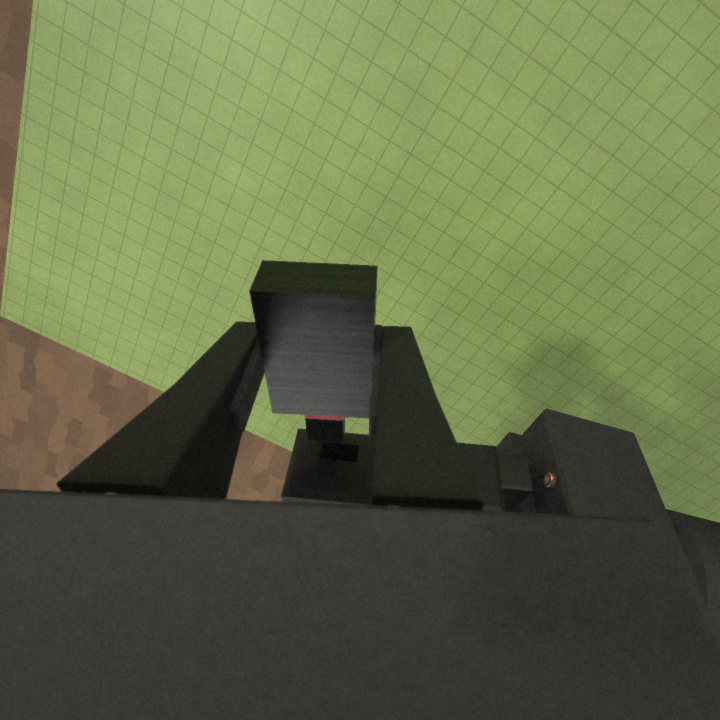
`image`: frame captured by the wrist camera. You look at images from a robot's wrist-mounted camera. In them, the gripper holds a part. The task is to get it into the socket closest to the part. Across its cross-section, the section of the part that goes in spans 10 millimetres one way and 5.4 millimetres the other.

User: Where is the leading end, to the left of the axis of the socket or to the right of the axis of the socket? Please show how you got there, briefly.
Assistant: Leading end at [326, 433], socket at [339, 451]
Gap along the axis ≈ 3.8 mm
Pushed straight in, it lands at [327, 441]
Its miss has a component of 12.1 px to the left
Scale that way ≈ 3.53 px/mm
Offset = 12.1 / 3.53 = 3.4 mm
Final answer: left

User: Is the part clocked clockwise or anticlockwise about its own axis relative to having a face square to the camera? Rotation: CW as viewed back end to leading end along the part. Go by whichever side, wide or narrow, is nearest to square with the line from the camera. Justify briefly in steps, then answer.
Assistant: Across its leading end, its midline runs from [309, 432] to [343, 434]
Square to the camera, that would run from [309, 435] to [343, 432]
So it's rolled about 10° clockwise
Final answer: clockwise

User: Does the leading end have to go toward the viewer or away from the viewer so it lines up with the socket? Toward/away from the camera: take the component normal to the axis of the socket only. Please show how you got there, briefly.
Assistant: Leading end at [326, 433], socket at [339, 451]
Gap along the axis ≈ 3.8 mm
Pushed straight in, it lands at [327, 441]
Its miss has a component of 10.5 px away from the viewer
Scale that way ≈ 2.88 px/mm
Offset = 10.5 / 2.88 = 3.6 mm
Final answer: toward

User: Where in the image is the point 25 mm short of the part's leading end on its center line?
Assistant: [322, 370]

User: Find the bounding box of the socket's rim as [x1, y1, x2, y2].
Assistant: [319, 441, 359, 462]

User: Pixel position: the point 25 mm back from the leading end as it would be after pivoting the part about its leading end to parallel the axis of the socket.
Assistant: [323, 370]
